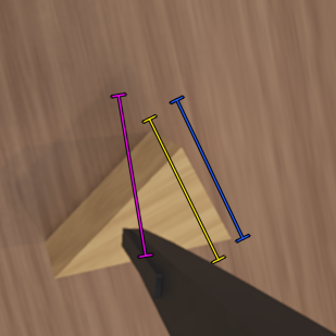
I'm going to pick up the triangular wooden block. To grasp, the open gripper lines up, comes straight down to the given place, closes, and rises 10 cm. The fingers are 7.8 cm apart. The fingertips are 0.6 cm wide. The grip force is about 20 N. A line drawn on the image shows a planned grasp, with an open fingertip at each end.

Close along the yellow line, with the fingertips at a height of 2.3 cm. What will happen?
It's held firmly, and lifts cleanly.
